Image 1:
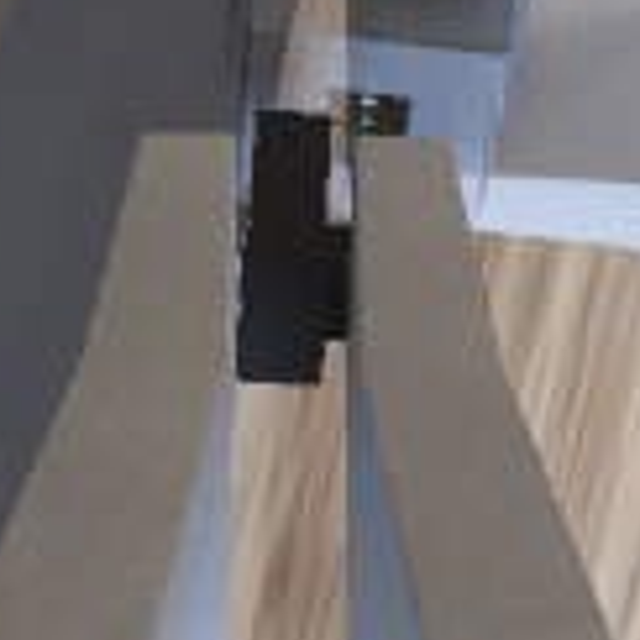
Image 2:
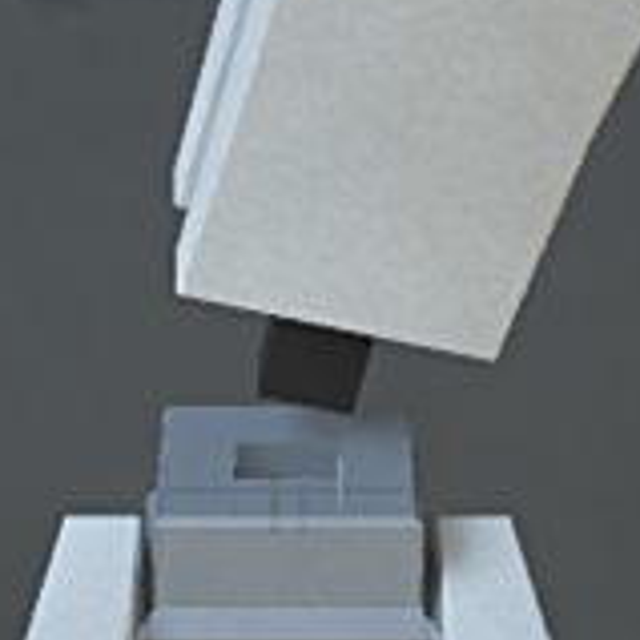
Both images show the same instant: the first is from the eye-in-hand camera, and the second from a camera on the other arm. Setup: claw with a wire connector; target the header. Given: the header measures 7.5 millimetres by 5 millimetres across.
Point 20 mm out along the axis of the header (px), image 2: (288, 203)

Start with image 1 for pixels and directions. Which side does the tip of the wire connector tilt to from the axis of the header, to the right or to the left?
Left

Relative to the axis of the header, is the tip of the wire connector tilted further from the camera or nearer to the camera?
Further

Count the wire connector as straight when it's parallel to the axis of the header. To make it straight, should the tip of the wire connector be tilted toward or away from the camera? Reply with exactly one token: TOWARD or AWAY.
TOWARD
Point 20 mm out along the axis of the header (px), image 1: (339, 415)
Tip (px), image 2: (303, 391)
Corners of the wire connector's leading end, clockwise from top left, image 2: (255, 365), (348, 383), (351, 417), (255, 398)
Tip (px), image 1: (290, 153)
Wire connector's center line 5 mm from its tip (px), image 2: (320, 333)
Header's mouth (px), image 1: (366, 131)
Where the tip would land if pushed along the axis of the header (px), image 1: (295, 112)
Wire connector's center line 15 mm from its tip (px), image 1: (281, 326)

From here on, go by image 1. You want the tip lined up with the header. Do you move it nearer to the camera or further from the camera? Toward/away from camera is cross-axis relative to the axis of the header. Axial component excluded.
Further
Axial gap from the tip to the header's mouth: 3.1 mm
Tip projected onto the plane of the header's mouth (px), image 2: (302, 428)
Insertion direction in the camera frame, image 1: [0.10, -0.70, 0.70]

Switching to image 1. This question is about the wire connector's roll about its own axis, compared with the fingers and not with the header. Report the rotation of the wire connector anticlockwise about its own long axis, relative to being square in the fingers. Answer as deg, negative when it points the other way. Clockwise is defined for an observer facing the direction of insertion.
-2
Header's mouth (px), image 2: (288, 460)
